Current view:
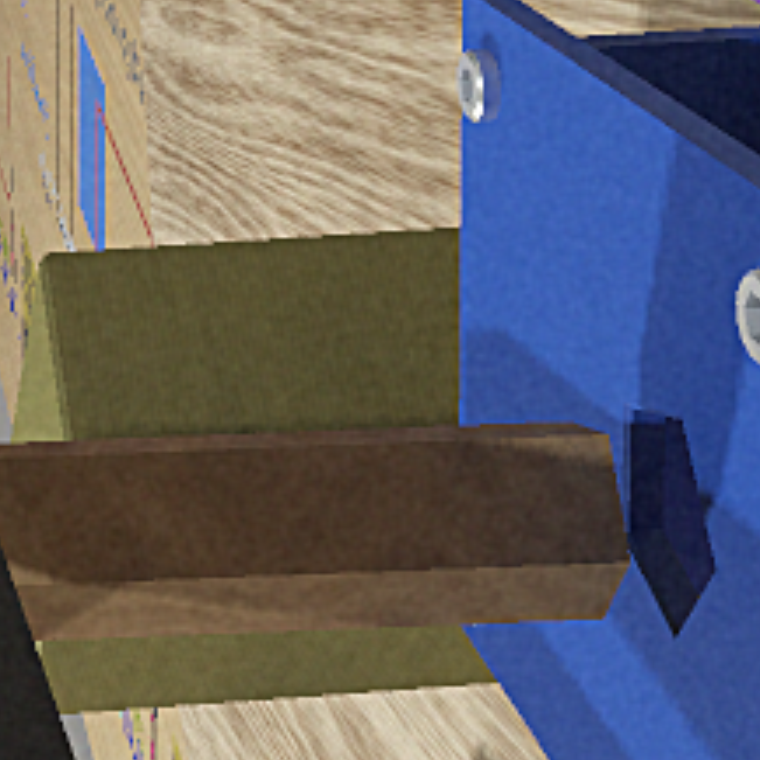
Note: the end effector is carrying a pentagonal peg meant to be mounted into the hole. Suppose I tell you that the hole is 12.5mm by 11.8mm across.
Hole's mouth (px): [662, 511]
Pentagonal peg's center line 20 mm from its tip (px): [236, 526]
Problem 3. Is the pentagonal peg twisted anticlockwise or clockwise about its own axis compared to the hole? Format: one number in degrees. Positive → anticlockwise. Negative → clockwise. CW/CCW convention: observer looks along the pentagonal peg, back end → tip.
-0.3
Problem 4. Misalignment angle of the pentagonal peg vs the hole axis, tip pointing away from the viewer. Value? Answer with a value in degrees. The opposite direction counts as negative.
-2.4
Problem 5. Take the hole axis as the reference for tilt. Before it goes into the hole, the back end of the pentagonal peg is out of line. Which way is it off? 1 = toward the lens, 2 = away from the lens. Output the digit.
2
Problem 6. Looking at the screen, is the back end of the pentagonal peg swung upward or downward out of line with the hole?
upward
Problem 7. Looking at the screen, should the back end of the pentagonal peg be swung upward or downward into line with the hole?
downward
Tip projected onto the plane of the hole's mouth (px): [660, 508]
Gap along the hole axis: 4 mm
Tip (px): [595, 512]
